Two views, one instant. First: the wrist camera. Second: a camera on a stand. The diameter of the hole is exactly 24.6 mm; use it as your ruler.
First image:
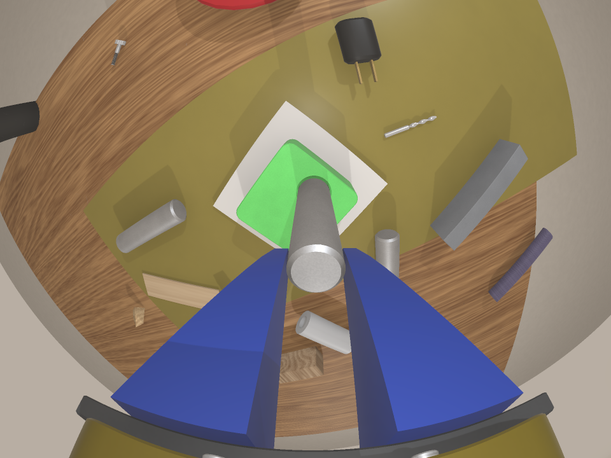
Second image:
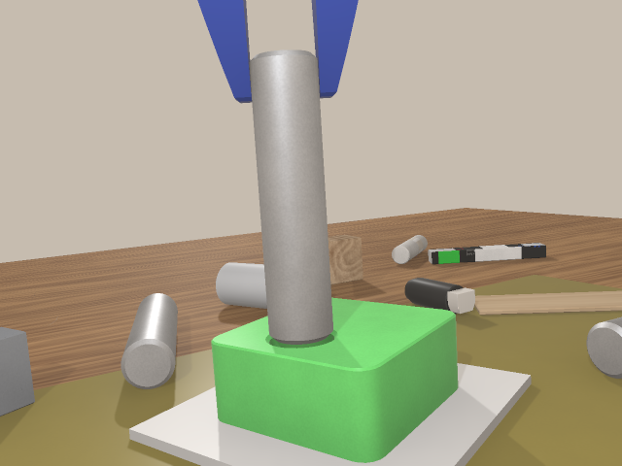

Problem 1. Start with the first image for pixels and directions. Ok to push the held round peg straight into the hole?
Yes. It's lined up and straight, so push it straight in.
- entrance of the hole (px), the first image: (313, 192)
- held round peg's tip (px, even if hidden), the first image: (313, 192)
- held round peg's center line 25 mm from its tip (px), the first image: (314, 204)
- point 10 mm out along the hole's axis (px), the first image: (314, 197)
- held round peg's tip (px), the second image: (301, 335)
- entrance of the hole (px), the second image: (301, 336)
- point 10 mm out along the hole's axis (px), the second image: (299, 310)
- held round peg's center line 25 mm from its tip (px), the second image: (297, 270)
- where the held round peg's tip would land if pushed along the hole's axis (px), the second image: (301, 336)
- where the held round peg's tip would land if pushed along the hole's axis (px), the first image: (313, 192)
